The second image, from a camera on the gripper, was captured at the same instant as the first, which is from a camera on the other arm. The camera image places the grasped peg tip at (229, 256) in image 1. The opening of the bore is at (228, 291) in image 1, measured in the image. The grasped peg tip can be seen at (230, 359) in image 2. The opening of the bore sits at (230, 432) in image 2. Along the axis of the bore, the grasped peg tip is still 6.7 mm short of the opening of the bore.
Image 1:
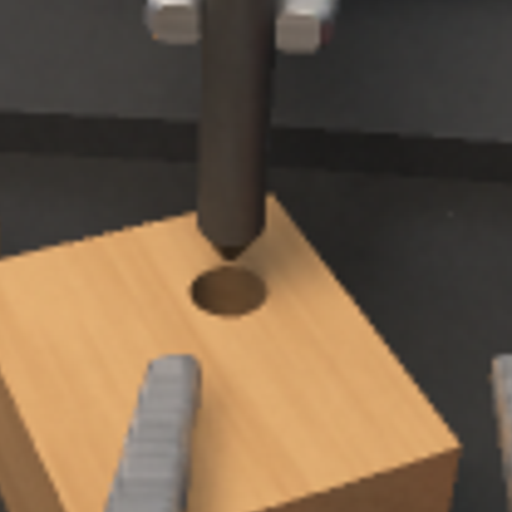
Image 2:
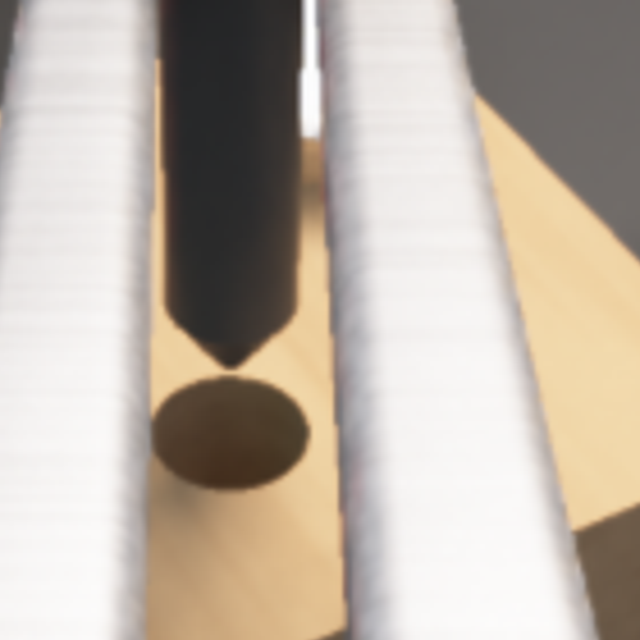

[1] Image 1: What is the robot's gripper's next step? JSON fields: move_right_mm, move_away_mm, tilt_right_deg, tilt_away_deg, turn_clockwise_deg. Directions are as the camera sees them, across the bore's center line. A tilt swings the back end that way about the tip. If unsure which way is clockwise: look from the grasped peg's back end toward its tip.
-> {"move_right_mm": 0.0, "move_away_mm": 0.3, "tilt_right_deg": 0, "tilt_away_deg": 0, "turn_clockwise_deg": 0}
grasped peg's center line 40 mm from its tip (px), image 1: (240, 11)
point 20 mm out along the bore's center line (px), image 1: (233, 179)
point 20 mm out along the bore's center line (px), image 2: (231, 216)
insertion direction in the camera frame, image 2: [0.00, 0.84, 0.54]
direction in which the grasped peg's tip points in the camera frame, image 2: [0.00, 0.84, 0.54]
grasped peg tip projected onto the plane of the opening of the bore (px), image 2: (229, 428)
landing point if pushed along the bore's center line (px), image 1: (228, 292)
